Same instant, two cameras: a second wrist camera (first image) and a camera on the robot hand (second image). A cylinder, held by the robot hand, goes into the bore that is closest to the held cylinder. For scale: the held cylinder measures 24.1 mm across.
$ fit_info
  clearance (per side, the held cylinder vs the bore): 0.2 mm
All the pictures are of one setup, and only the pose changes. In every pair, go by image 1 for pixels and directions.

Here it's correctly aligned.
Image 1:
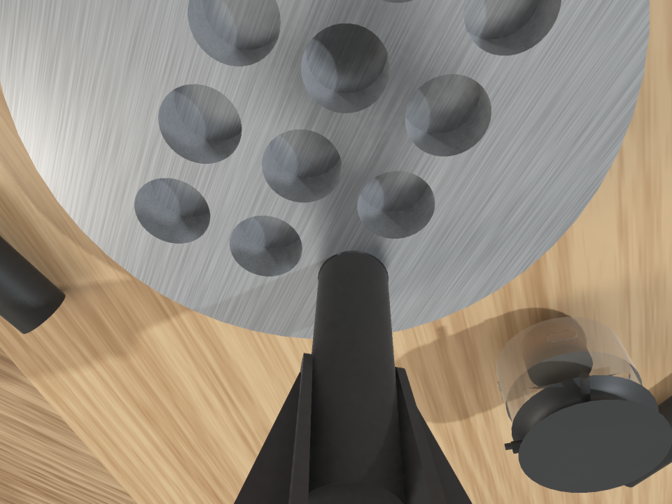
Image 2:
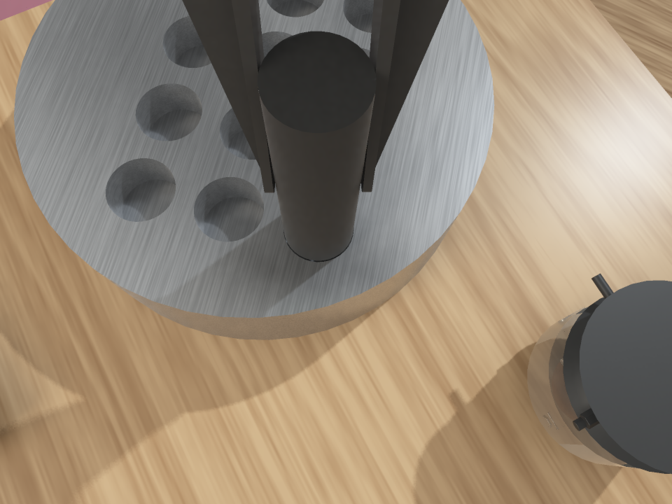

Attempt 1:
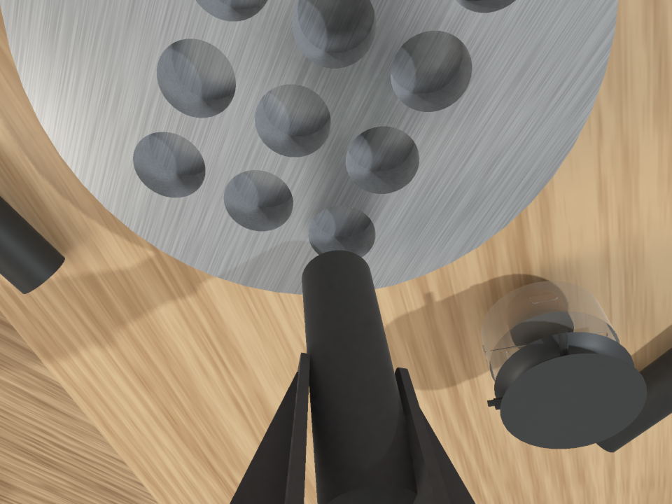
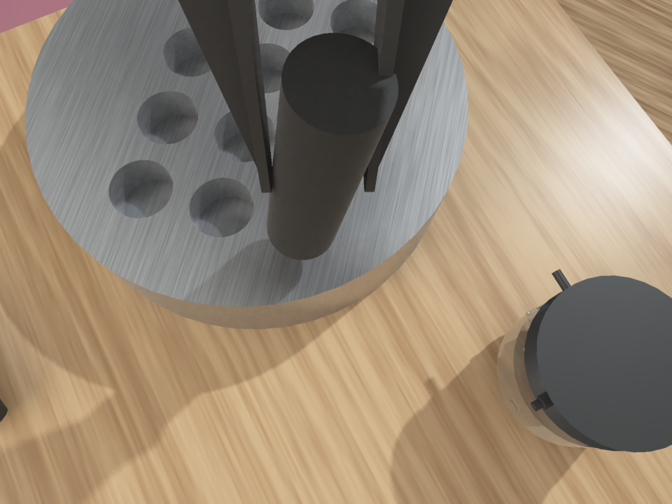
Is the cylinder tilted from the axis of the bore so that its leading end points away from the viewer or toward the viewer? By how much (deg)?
1° toward
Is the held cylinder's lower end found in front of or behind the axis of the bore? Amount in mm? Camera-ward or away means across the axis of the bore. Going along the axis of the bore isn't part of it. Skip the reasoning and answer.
7 mm behind
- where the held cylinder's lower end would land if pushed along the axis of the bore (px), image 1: (337, 250)

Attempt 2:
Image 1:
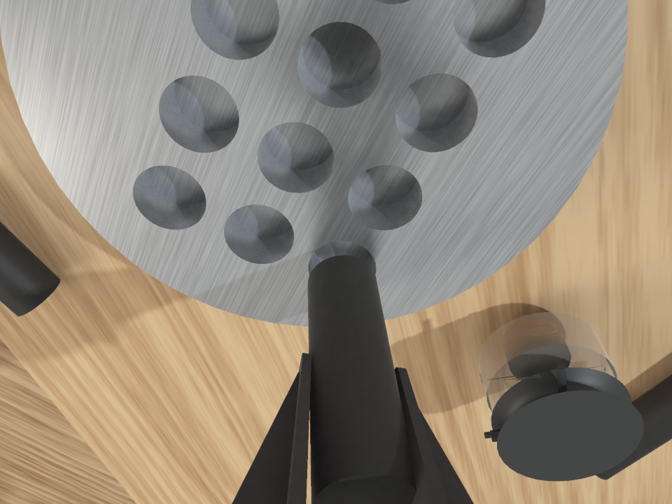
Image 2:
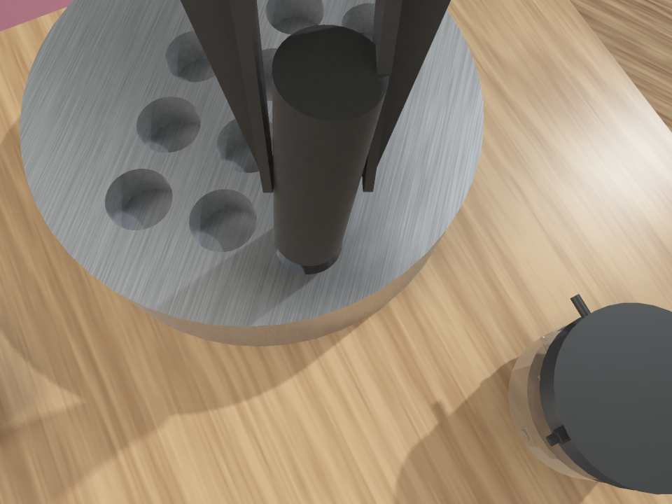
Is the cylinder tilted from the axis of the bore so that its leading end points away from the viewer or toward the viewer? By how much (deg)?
2° away
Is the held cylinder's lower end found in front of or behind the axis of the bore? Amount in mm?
0 mm
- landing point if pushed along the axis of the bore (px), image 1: (342, 269)
